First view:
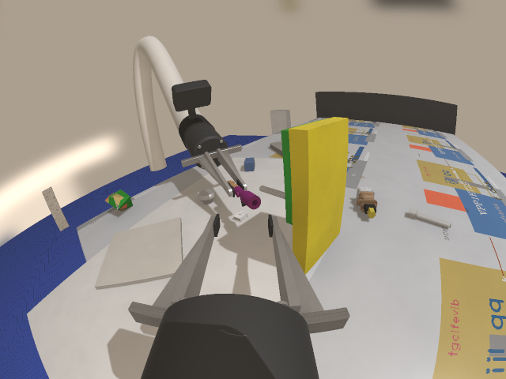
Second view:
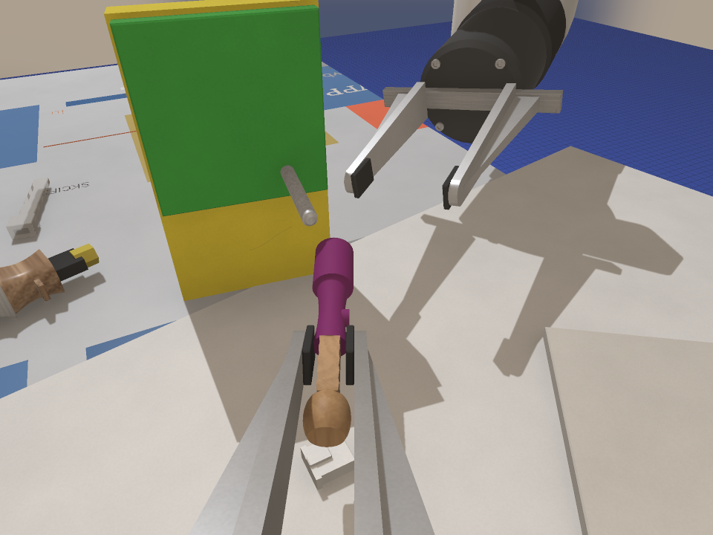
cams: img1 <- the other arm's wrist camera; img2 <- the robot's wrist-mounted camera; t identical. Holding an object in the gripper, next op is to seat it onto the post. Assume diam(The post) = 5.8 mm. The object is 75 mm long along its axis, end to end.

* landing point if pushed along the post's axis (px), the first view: (256, 203)
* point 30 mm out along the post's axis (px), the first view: (239, 181)
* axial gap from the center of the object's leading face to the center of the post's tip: 2 mm
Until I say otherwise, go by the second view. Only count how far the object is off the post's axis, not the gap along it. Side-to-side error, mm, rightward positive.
3 mm
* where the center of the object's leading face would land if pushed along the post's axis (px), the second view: (332, 248)
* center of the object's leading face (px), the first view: (254, 202)
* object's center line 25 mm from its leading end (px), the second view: (332, 299)
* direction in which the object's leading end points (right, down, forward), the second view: [0.00, -0.66, 0.75]
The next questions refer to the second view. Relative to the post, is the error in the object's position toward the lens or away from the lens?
Away from the lens
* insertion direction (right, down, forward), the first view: [0.70, 0.24, -0.67]
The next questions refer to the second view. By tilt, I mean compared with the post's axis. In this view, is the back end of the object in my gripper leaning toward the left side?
Yes
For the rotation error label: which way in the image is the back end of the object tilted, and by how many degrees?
Left, 19°
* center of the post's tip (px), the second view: (311, 220)
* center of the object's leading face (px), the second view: (334, 251)
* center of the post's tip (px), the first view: (260, 187)
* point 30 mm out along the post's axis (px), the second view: (334, 268)
